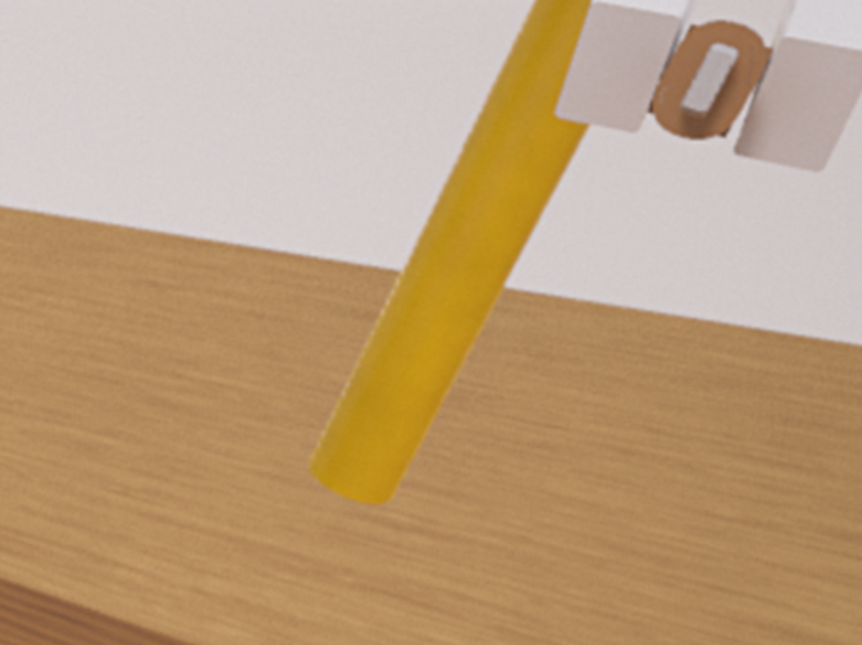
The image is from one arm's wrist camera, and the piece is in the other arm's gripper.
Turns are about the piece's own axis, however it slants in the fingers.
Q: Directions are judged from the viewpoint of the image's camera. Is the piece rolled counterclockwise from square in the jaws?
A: No
